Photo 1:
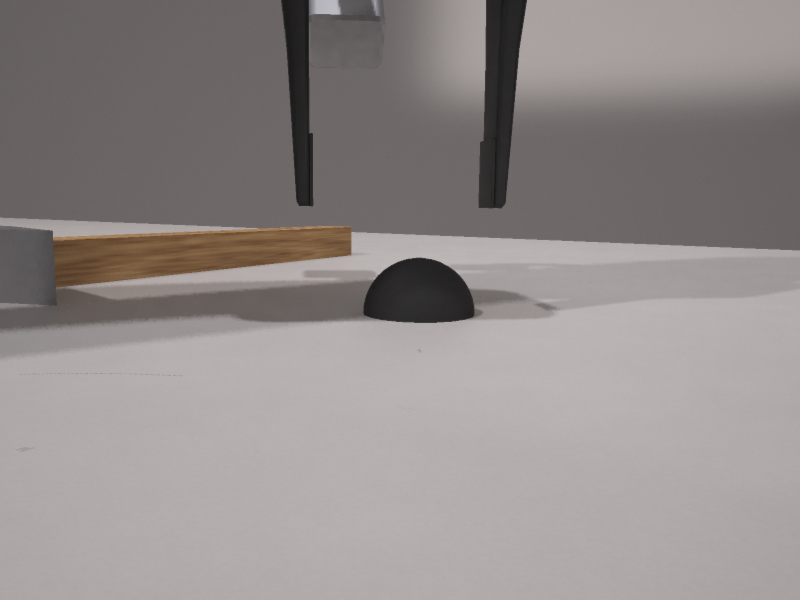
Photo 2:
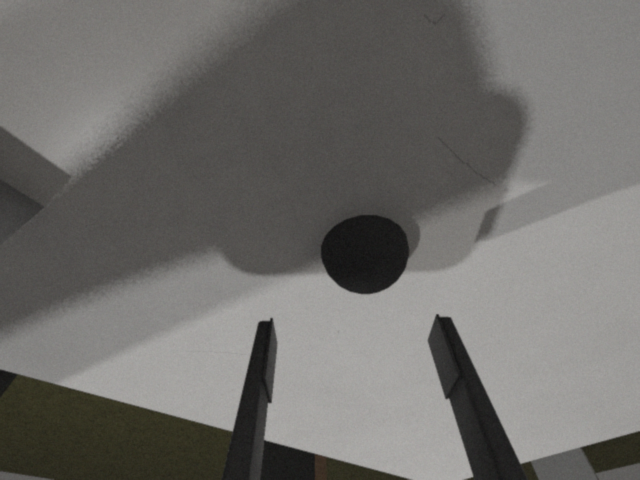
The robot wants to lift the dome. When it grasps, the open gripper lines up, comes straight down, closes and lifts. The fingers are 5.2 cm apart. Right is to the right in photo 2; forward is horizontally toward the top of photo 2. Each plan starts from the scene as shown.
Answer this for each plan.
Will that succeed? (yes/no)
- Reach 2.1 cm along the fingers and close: no
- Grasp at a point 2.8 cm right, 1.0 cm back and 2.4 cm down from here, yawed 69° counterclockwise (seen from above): no
